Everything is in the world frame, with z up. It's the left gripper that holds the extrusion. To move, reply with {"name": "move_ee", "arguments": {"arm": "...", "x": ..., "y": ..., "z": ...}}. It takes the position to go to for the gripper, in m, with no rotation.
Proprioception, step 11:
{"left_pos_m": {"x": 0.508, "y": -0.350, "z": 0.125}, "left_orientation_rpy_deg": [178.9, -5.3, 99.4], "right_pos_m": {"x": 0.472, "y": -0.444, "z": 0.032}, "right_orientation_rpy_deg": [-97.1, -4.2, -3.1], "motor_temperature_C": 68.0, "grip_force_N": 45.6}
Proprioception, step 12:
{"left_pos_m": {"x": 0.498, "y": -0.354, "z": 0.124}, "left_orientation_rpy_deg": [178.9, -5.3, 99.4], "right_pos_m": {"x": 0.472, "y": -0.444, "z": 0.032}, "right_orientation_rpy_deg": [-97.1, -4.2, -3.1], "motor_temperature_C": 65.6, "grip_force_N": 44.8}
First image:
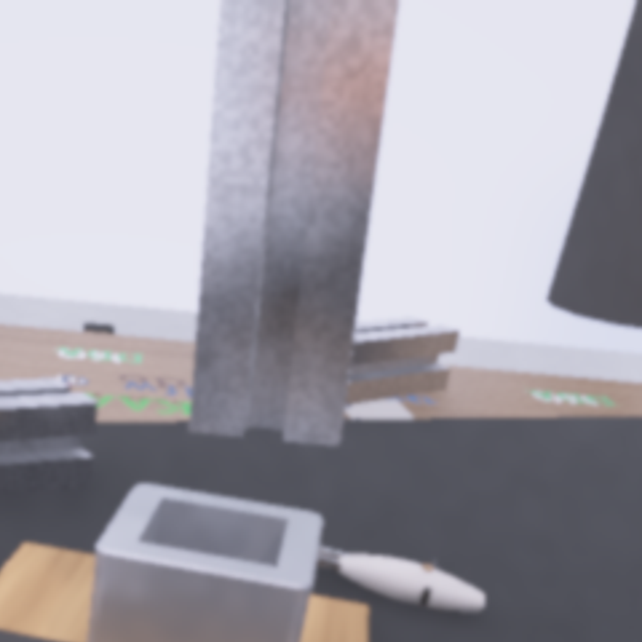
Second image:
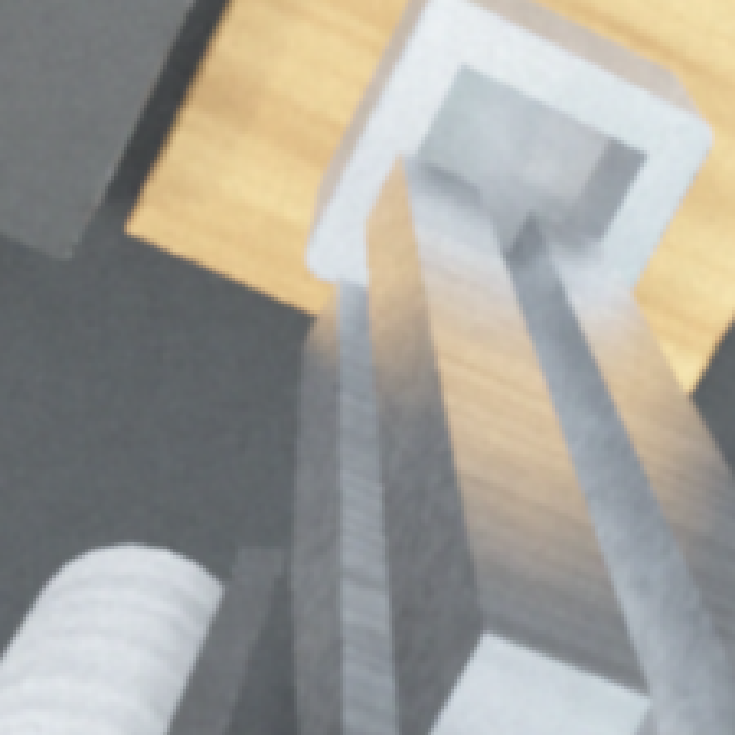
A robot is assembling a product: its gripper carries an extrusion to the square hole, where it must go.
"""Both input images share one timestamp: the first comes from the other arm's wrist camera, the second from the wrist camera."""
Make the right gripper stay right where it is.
{"name": "move_ee", "arguments": {"arm": "right", "x": 0.472, "y": -0.444, "z": 0.032}}
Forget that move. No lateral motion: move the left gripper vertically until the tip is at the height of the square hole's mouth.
{"name": "move_ee", "arguments": {"arm": "left", "x": 0.498, "y": -0.354, "z": 0.105}}
